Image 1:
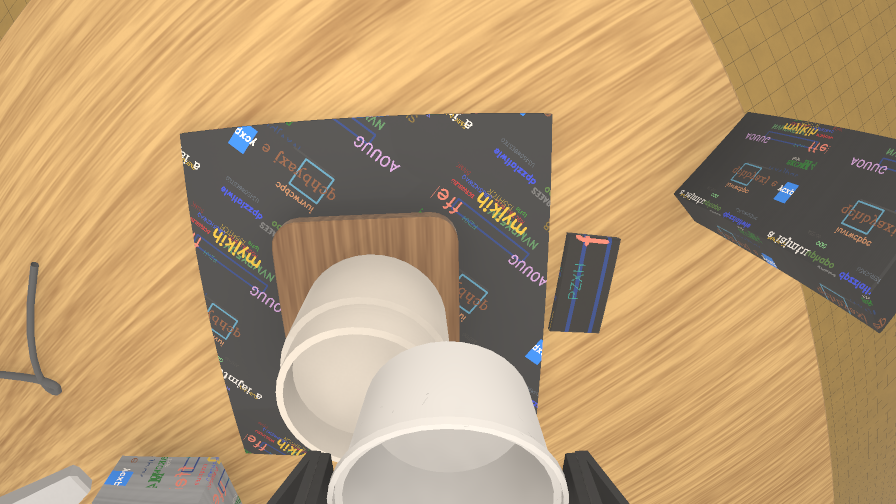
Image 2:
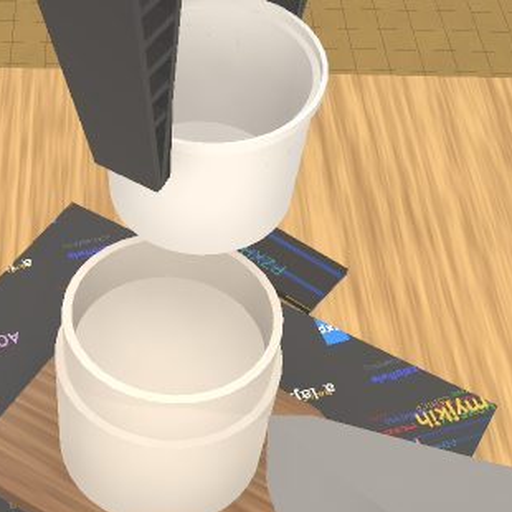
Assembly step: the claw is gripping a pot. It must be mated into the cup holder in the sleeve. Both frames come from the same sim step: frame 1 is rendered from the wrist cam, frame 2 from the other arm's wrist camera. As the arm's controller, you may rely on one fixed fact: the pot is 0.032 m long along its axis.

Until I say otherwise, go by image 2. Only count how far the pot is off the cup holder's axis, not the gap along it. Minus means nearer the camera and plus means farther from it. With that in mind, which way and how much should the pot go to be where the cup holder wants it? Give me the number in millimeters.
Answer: -23.5 mm
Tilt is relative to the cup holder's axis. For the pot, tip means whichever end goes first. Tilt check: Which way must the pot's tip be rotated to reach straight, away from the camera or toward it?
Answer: The tip must be rotated 3° toward the camera.
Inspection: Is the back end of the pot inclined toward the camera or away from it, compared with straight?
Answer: The back end is inclined 3° toward the camera.
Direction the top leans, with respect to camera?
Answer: Toward the camera.
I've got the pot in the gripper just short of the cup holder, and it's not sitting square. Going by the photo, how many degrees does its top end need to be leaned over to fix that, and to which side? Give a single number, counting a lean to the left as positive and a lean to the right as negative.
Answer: -2°
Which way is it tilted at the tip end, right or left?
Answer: right
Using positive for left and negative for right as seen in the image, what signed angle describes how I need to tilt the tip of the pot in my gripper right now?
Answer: 2°
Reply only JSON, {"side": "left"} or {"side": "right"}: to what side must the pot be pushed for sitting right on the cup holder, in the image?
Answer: {"side": "left"}
